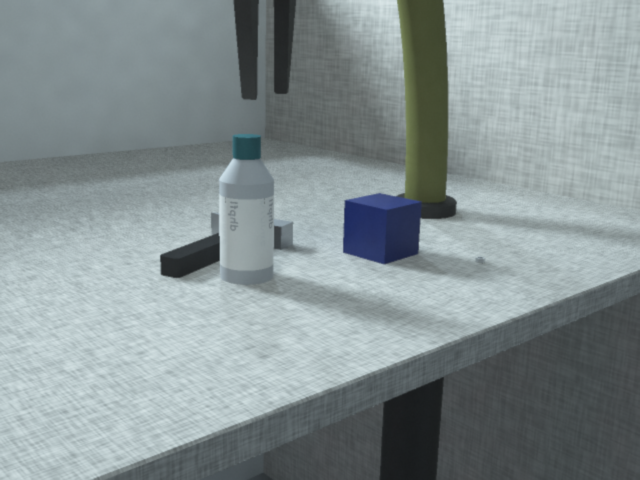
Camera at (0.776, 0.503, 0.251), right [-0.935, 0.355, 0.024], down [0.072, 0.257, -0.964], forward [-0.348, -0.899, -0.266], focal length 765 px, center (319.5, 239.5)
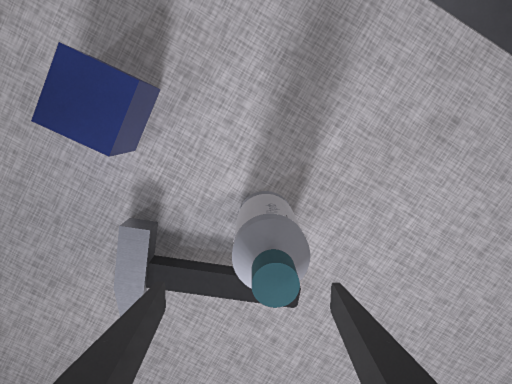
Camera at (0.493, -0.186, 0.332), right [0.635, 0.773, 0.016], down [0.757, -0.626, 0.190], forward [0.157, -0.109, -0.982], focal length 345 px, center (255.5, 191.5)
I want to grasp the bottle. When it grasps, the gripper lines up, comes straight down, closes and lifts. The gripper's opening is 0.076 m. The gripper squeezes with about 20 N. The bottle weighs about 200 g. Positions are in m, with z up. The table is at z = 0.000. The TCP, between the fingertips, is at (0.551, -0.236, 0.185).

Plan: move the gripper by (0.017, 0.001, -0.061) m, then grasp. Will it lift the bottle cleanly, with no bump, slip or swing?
Yes.

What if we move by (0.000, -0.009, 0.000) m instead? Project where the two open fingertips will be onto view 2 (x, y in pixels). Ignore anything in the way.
(150, 306) and (314, 307)

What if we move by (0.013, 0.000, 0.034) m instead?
(167, 365) and (373, 365)

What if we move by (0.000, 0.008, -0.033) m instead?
(190, 257) and (328, 258)

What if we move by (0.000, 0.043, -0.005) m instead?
(238, 233) and (402, 234)

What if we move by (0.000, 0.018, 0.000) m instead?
(195, 271) and (362, 272)

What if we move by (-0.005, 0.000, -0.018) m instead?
(167, 270) and (316, 271)

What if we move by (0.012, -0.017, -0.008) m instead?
(160, 324) and (314, 325)

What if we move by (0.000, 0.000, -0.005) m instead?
(167, 290) and (328, 291)
